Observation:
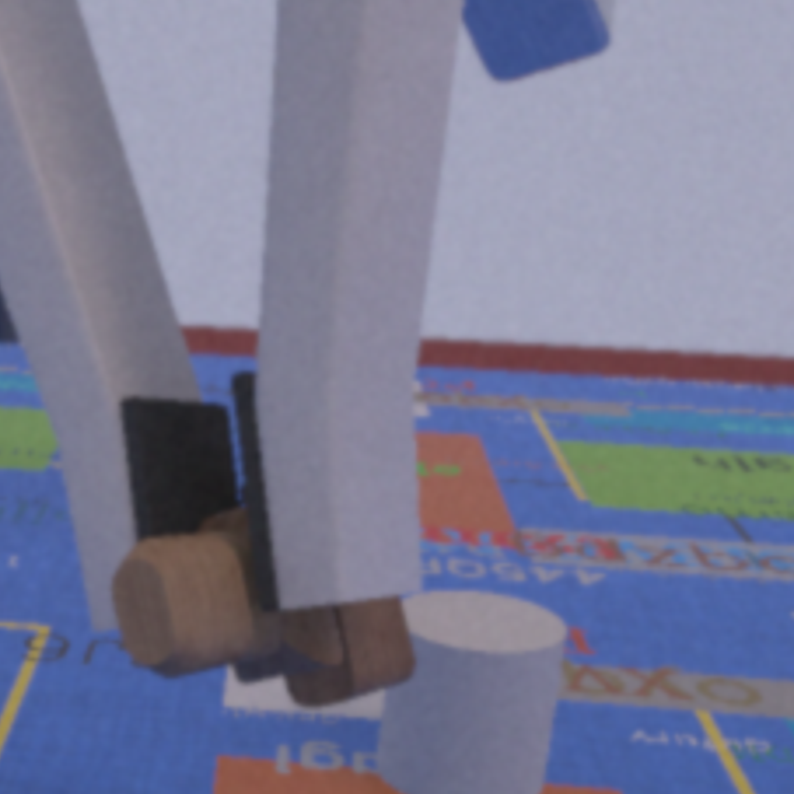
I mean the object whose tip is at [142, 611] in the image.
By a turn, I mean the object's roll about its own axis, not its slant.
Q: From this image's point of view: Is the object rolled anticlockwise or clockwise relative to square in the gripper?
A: Anticlockwise
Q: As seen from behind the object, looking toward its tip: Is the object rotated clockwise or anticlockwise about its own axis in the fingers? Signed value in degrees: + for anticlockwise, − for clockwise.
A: -6
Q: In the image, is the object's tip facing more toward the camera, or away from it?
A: Toward
